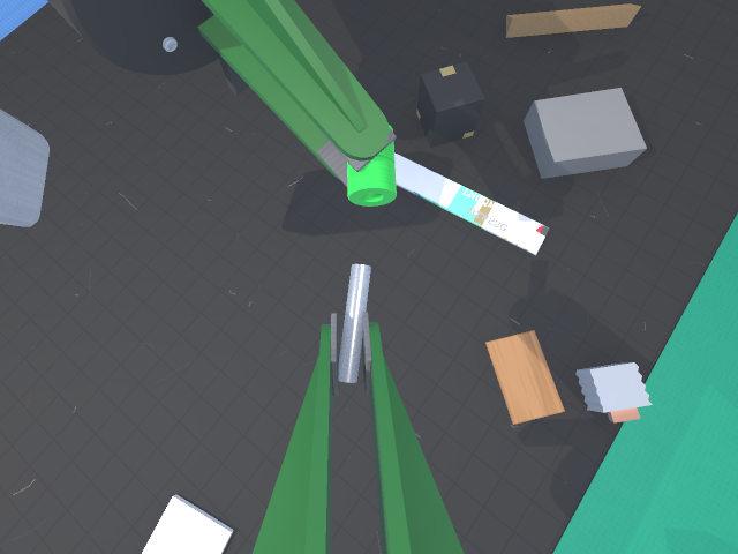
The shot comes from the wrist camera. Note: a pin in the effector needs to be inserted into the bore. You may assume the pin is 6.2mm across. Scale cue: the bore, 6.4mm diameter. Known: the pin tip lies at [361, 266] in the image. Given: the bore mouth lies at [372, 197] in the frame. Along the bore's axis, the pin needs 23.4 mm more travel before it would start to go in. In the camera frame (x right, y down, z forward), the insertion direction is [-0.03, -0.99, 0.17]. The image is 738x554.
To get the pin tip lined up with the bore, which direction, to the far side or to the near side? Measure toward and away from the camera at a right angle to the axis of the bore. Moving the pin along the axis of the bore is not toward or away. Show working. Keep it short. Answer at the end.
Tip at [361, 266], bore at [372, 197]
Gap along the axis ≈ 23.4 mm
Pushed straight in, it lands at [359, 196]
Its miss has a component of 2.2 px to the near side
Scale that way ≈ 1.21 px/mm
Offset = 2.2 / 1.21 = 1.8 mm
Answer: far side
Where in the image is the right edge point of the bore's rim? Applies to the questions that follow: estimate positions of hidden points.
[381, 197]
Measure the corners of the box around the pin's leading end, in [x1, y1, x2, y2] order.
[351, 264, 371, 268]
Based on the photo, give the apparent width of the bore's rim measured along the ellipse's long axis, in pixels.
19 px
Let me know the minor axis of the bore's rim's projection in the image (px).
8 px
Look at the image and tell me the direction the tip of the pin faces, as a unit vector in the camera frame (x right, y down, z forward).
[0.12, -0.98, 0.15]
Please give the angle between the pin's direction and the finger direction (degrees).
42°
